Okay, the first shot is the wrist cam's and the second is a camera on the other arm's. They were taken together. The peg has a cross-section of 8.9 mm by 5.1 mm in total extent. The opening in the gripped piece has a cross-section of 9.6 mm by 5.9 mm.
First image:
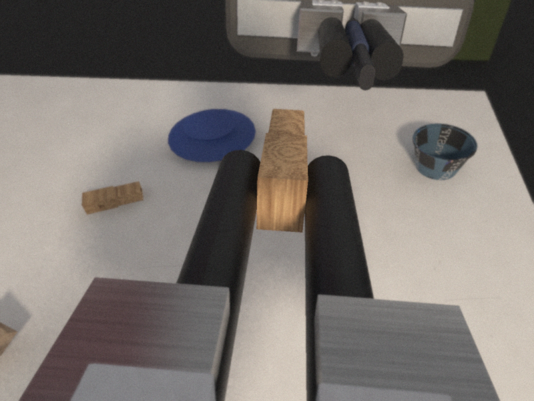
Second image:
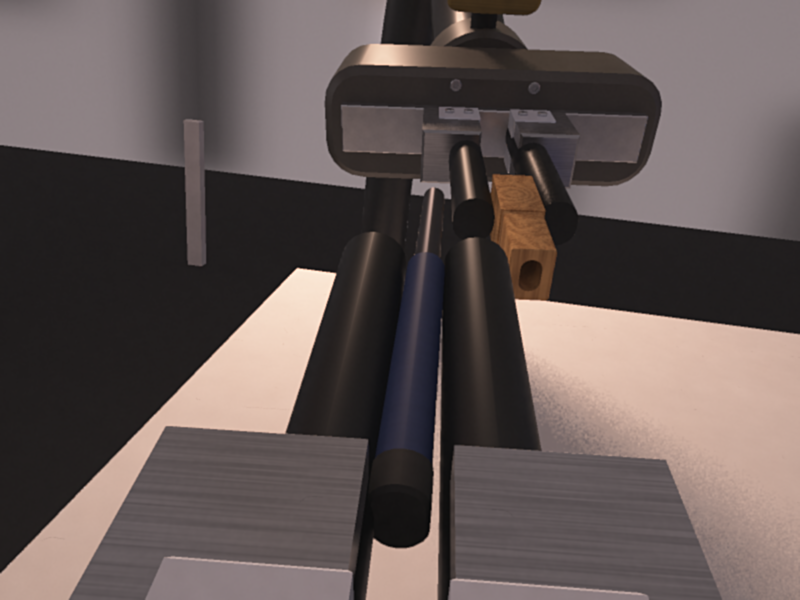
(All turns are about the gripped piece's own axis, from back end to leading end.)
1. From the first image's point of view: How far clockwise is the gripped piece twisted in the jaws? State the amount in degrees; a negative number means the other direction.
0
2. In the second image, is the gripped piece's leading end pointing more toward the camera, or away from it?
toward
